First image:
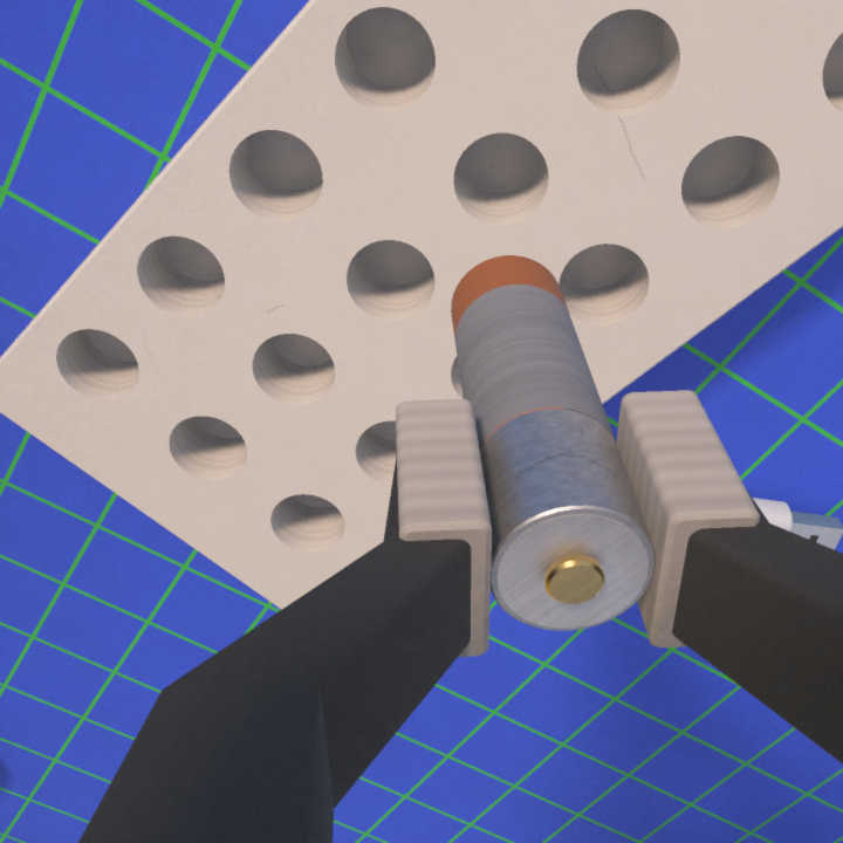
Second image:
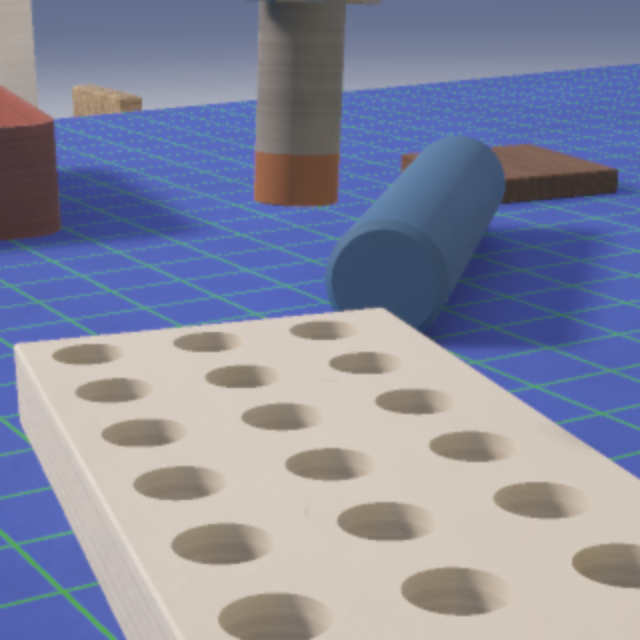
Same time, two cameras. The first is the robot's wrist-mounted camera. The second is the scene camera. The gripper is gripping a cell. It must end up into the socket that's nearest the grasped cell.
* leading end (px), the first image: x=506, y=305
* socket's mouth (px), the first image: x=501, y=180
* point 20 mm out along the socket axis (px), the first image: x=503, y=228
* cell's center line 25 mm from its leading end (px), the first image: x=532, y=412
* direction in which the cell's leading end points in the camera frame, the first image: [-0.05, -0.55, 0.83]
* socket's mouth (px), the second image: x=283, y=416
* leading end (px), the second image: x=295, y=202
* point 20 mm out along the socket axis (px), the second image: x=282, y=308
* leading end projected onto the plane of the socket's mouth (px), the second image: x=297, y=418
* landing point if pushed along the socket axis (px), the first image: x=501, y=196

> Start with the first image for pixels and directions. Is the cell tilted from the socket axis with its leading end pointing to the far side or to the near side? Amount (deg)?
near side, 1 degree

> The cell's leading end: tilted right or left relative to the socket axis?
left

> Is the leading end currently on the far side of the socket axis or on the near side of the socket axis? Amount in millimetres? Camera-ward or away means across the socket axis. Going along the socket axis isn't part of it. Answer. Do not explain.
far side, 3 mm

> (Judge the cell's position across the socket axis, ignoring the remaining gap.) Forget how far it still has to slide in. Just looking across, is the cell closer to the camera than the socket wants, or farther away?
farther away

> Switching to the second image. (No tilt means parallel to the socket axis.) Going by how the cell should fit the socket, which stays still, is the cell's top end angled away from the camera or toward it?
The top end is angled 5 degrees away from the camera.

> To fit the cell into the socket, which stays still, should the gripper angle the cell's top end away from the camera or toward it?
Angle the top end 5 degrees toward the camera.
